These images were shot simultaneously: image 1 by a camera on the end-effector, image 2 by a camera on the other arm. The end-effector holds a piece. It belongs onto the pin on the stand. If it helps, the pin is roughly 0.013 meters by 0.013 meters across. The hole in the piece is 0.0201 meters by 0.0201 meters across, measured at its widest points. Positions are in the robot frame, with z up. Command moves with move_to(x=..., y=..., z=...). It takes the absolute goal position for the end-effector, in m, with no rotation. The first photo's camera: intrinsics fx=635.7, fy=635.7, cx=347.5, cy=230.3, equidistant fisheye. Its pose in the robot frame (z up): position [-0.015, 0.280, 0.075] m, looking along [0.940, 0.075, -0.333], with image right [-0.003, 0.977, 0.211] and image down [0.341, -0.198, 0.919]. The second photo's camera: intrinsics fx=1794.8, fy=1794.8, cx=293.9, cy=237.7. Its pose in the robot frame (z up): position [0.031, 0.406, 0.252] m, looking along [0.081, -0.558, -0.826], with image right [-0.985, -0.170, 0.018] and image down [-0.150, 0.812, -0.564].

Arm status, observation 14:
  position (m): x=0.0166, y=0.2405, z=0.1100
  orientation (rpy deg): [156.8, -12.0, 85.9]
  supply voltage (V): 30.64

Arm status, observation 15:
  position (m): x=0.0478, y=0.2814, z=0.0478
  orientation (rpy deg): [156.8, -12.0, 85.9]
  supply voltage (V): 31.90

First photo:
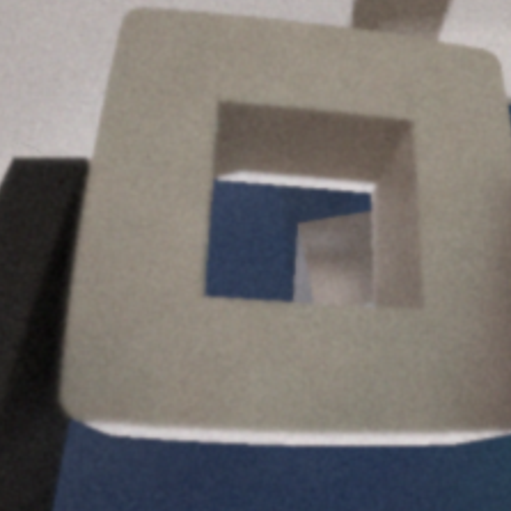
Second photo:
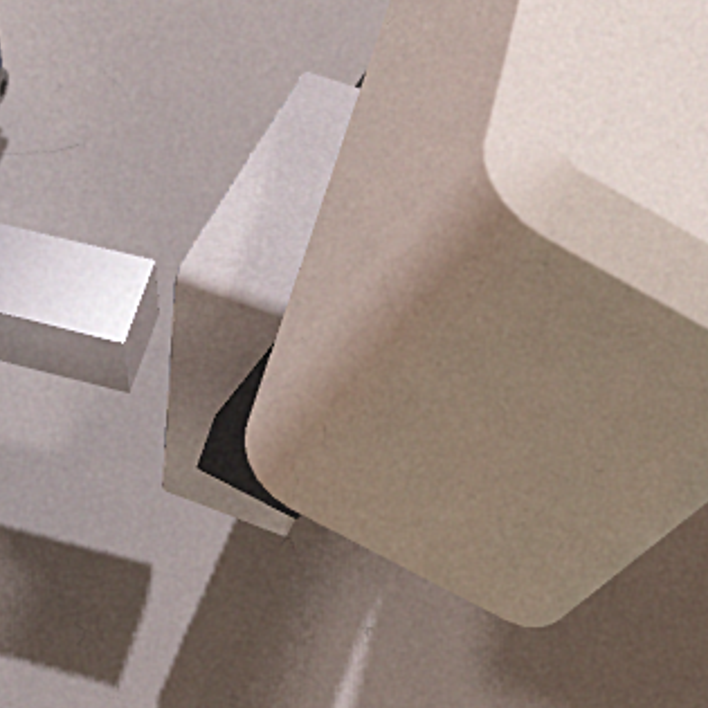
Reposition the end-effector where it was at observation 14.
move_to(x=0.0166, y=0.2405, z=0.1100)
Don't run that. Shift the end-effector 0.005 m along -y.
move_to(x=0.0478, y=0.2764, z=0.0478)
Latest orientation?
[156.8, -12.0, 85.9]
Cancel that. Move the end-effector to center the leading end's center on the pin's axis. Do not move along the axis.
move_to(x=0.0487, y=0.2905, z=0.0458)
